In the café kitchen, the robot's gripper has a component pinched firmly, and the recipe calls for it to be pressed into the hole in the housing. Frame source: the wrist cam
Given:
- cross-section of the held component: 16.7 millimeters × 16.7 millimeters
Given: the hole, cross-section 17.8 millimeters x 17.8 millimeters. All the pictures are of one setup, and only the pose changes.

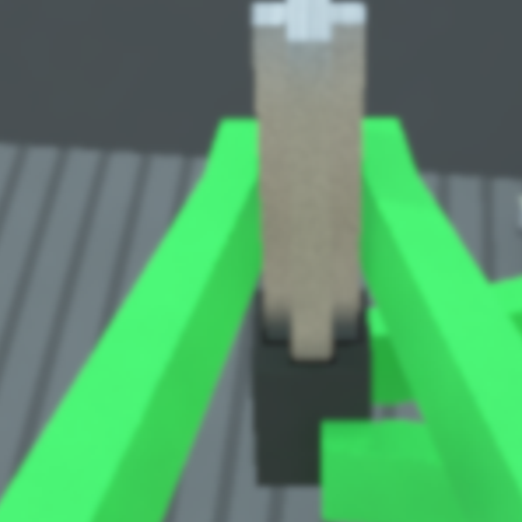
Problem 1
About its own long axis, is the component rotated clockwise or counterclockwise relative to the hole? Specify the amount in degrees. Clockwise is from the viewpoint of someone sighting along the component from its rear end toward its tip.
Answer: 0°

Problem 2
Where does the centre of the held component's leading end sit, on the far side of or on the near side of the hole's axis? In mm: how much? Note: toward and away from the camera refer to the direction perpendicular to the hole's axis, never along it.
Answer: 0.0 mm

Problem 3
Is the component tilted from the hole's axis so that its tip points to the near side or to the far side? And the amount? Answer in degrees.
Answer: 0°

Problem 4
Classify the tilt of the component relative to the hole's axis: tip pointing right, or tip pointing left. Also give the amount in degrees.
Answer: 0°

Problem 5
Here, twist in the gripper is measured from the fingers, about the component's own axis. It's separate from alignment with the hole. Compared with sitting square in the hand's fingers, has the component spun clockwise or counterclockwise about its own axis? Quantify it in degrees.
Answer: 0°

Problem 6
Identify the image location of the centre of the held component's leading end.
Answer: (311, 326)

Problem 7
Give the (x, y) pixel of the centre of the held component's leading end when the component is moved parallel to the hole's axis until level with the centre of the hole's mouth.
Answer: (311, 327)

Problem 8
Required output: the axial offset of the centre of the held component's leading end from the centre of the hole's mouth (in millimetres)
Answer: 0.1

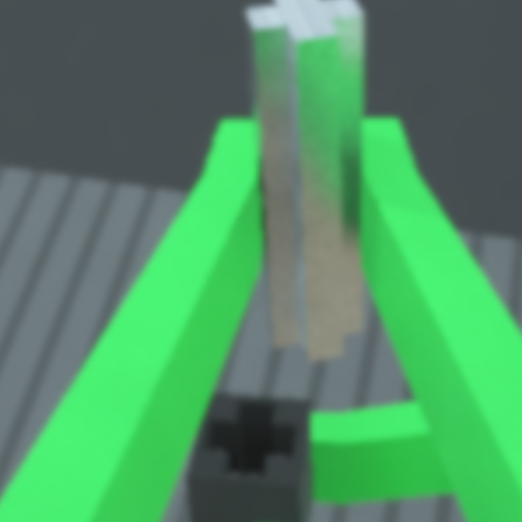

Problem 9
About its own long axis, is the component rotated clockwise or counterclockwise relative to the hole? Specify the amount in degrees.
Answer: 19° counterclockwise

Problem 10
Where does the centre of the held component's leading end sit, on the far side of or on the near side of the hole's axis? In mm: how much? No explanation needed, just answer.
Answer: 1.6 mm to the far side

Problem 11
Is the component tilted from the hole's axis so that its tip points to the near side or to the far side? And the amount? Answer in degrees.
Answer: 0°

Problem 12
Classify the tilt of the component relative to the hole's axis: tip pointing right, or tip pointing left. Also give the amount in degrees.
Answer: 1° right

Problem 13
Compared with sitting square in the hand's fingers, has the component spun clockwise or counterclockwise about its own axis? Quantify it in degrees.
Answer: 13° counterclockwise

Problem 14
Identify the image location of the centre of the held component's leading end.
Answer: (314, 327)

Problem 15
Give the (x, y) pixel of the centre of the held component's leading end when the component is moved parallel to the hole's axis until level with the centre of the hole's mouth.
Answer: (315, 427)

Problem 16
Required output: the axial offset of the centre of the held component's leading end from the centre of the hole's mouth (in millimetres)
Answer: 27.2

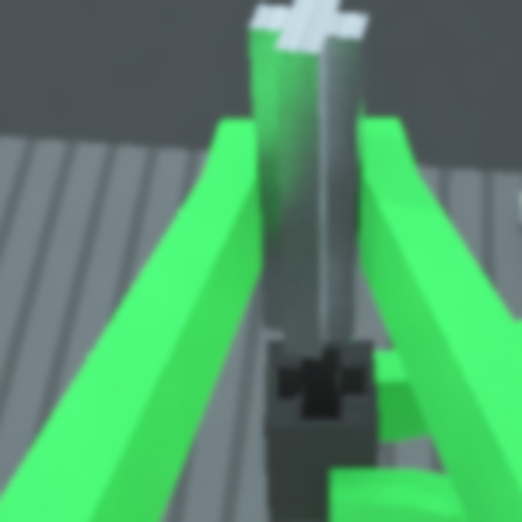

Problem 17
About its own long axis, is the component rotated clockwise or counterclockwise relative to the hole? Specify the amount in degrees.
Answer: 12° clockwise

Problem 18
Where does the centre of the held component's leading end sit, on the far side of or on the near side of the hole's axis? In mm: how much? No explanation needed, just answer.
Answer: 0.1 mm to the far side

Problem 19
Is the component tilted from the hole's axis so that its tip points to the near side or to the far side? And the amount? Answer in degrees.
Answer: 0°

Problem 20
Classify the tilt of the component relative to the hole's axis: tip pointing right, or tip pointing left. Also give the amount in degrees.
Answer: 0°

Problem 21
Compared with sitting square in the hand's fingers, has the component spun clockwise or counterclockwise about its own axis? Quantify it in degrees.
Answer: 12° clockwise

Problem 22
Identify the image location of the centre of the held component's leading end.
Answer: (311, 323)

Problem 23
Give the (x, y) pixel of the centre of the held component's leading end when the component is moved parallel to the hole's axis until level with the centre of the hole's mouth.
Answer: (312, 380)

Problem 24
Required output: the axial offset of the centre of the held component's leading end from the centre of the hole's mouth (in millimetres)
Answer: 16.1

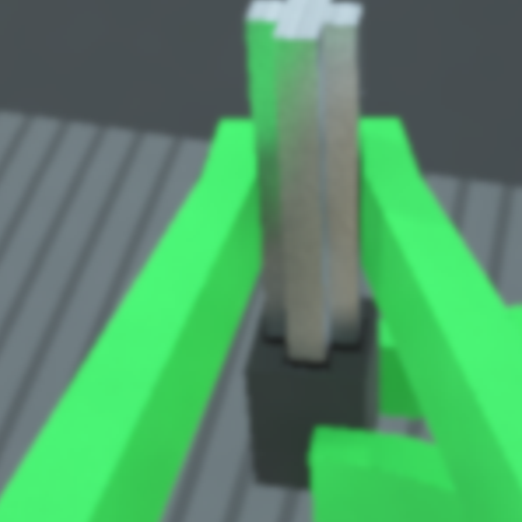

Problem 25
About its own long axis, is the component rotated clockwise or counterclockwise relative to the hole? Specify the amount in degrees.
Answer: 0°

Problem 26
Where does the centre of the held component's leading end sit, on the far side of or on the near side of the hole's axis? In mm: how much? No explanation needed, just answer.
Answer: 0.5 mm to the far side

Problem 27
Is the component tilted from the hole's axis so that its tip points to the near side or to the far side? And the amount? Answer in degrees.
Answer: 0°

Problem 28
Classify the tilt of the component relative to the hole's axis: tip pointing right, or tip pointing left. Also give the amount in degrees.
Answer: 0°

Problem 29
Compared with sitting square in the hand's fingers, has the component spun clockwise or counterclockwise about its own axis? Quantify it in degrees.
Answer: 10° clockwise

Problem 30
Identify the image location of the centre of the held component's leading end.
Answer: (314, 327)

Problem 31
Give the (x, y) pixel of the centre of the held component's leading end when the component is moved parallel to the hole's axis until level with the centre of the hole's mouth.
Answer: (314, 329)

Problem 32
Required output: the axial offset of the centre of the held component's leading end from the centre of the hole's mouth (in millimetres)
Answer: 0.6

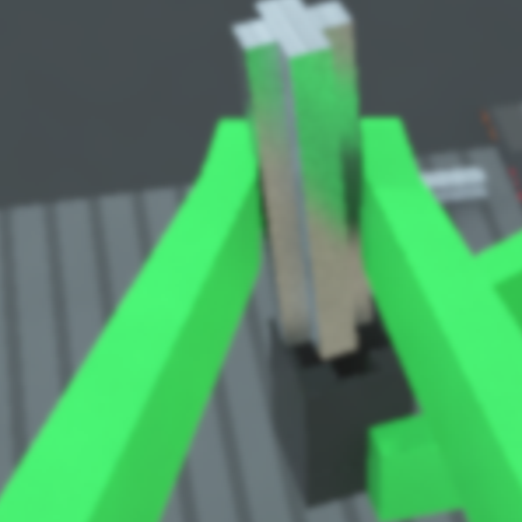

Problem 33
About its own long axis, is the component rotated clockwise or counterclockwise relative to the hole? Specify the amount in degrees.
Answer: 0°

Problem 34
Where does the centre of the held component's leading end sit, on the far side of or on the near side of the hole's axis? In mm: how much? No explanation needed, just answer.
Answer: 0.6 mm to the near side

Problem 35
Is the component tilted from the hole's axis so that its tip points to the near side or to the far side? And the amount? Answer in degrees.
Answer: 4° to the far side

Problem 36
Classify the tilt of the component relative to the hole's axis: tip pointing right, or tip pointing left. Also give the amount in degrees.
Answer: 4° right

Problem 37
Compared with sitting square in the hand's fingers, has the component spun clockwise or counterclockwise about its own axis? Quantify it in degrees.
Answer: 19° counterclockwise

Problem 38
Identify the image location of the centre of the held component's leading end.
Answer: (323, 321)

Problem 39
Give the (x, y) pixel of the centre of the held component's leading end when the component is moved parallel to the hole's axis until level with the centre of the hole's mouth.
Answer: (323, 343)

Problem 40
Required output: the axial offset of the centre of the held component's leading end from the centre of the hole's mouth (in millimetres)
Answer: 5.7

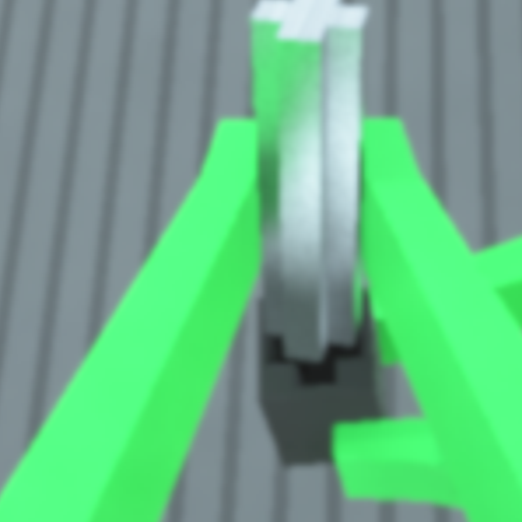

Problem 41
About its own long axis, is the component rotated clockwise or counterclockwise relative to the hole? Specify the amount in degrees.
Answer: 12° clockwise

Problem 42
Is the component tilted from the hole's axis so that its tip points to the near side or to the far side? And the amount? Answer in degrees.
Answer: 15° to the near side

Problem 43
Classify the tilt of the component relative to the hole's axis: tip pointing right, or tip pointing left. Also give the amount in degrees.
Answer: 11° left

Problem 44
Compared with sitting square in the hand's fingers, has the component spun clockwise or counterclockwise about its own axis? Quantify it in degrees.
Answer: 12° clockwise

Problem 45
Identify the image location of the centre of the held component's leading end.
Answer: (312, 326)

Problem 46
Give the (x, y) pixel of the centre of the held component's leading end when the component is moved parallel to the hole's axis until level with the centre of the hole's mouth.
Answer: (316, 341)

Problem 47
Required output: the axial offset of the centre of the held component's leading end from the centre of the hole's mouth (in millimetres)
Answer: 5.6

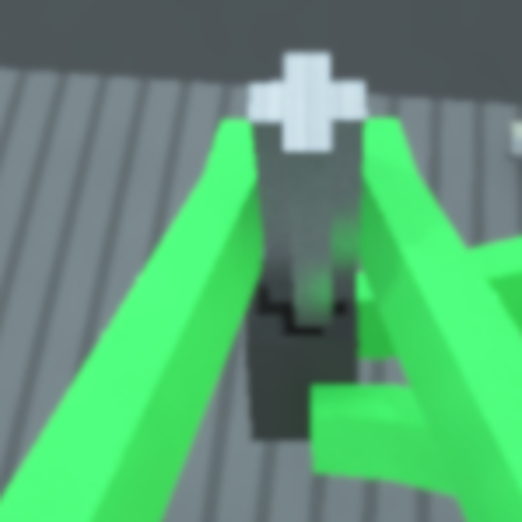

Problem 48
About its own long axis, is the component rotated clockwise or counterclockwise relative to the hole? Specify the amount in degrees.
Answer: 0°

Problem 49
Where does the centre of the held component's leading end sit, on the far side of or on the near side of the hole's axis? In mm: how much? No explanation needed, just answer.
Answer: 0.5 mm to the far side

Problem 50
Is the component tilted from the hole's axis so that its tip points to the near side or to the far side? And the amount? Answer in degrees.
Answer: 18° to the far side

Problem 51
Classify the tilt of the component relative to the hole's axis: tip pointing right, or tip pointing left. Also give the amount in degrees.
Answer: 1° right

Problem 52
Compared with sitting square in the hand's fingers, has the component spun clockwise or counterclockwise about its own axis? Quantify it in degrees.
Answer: 0°

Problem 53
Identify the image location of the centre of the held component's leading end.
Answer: (313, 285)

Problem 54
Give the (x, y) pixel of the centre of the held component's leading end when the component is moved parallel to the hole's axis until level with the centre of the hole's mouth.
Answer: (313, 296)

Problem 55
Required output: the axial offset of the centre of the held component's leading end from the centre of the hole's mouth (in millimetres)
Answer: 3.4

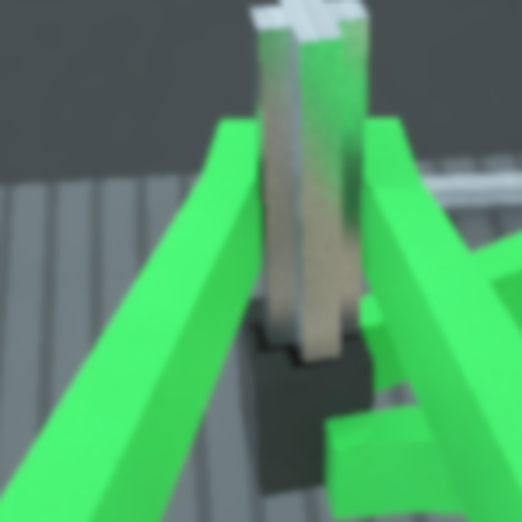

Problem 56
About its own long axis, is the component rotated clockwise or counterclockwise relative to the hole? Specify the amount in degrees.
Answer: 0°

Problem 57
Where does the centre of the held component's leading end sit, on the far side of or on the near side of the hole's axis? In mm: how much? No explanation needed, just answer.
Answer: 0.4 mm to the far side

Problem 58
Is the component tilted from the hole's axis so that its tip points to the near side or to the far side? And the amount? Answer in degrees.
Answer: 0°

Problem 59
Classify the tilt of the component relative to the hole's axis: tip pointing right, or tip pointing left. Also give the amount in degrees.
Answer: 0°

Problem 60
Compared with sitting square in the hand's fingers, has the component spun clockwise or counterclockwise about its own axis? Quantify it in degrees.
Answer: 13° counterclockwise

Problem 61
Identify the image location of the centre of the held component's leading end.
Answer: (311, 326)

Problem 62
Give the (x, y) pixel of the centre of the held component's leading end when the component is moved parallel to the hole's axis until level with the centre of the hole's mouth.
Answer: (311, 327)

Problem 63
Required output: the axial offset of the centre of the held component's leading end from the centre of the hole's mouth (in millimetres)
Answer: 0.2
